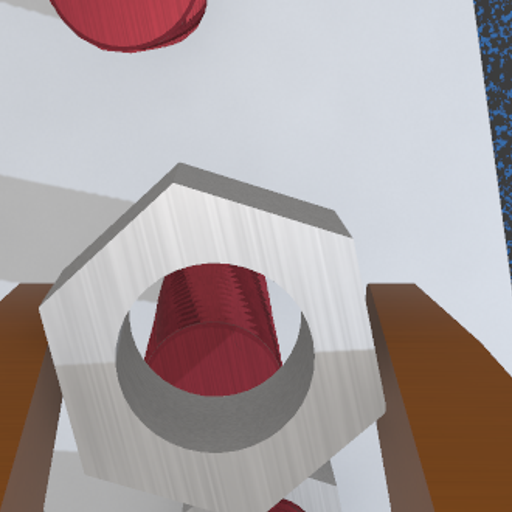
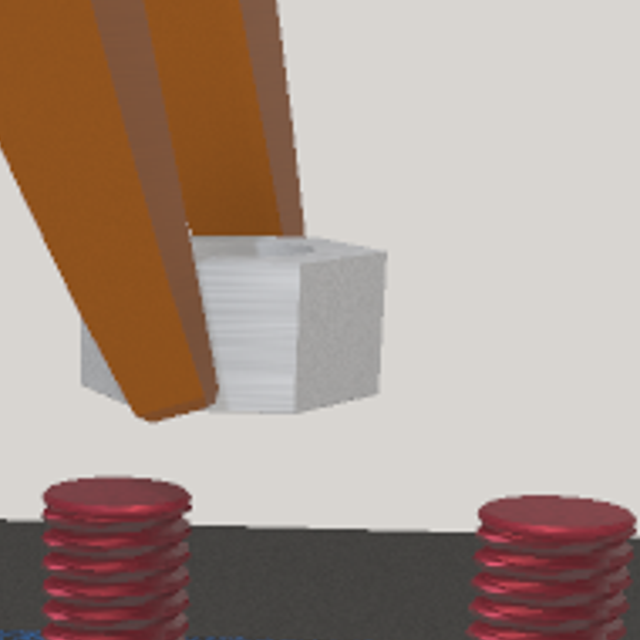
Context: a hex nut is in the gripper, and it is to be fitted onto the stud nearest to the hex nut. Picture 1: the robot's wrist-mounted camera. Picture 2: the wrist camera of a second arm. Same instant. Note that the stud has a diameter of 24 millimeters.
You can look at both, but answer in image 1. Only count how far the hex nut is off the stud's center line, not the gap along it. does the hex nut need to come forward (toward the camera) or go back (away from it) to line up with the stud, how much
back, 17 mm

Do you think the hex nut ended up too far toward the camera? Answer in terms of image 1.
Yes

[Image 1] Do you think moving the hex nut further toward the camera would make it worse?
Yes
